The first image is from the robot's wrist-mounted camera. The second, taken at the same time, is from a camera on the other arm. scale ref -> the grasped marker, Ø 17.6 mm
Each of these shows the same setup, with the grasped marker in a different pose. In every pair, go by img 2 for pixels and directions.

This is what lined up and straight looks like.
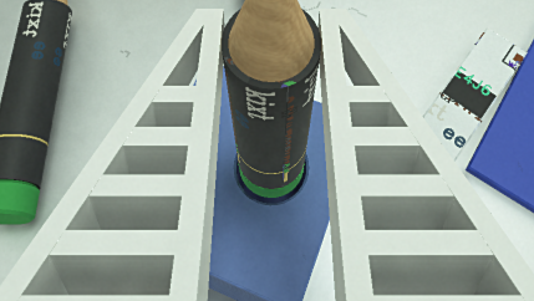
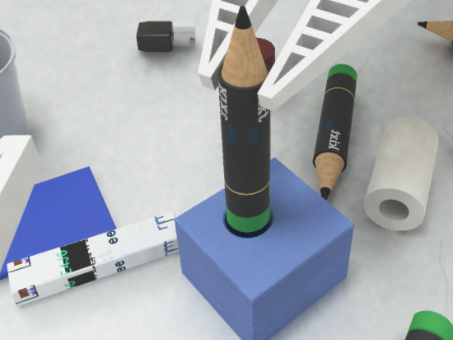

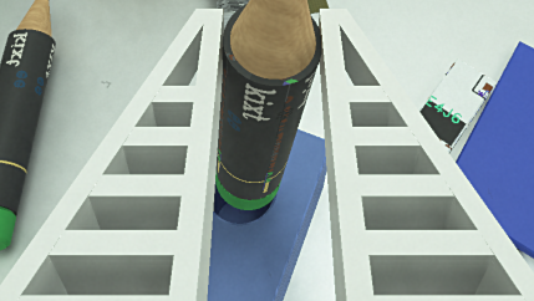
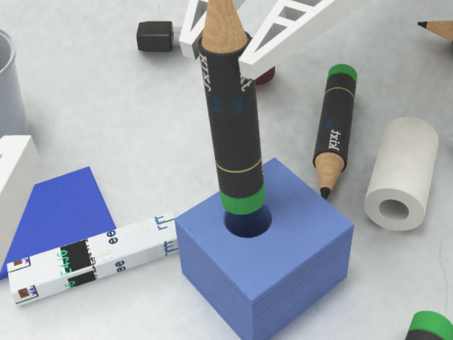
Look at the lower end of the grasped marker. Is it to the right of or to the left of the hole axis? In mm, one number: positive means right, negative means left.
-2

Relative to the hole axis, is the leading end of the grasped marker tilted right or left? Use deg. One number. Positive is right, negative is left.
+3

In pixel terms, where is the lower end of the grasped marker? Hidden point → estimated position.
(243, 200)

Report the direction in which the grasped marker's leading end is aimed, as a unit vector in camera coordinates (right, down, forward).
[0.02, 0.80, 0.60]

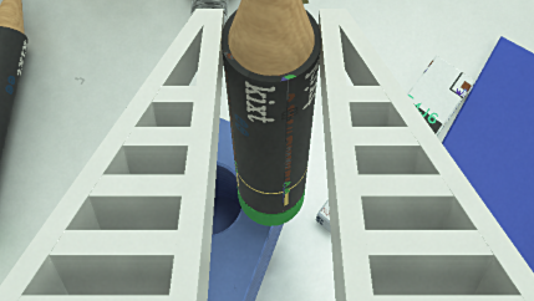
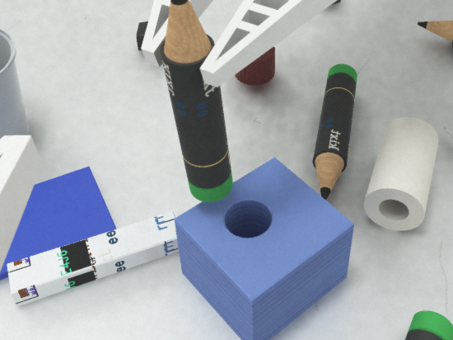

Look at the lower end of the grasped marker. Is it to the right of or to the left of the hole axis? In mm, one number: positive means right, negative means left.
-14

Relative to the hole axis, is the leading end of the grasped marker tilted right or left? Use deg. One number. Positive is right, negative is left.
+3

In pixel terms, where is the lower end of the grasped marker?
(211, 186)

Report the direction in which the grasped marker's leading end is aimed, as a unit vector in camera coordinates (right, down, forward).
[-0.01, 0.70, 0.72]

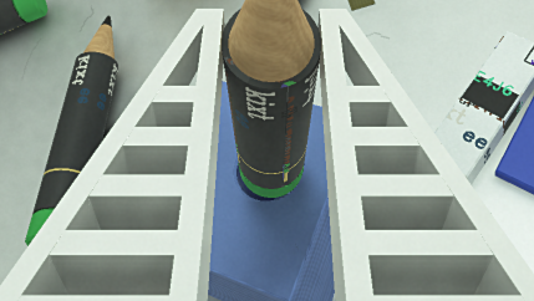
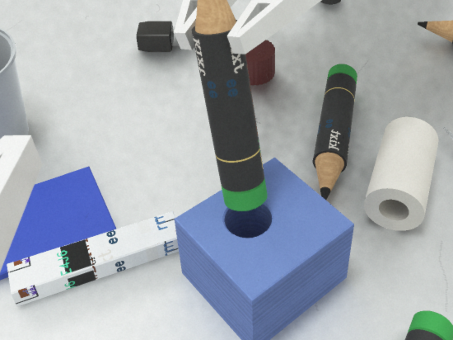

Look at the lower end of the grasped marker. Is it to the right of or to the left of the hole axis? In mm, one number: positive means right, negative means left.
-1

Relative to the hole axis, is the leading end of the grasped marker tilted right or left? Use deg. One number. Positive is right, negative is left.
+7

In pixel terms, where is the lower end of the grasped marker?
(246, 200)

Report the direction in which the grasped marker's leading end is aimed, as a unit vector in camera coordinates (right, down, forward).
[0.10, 0.89, 0.44]
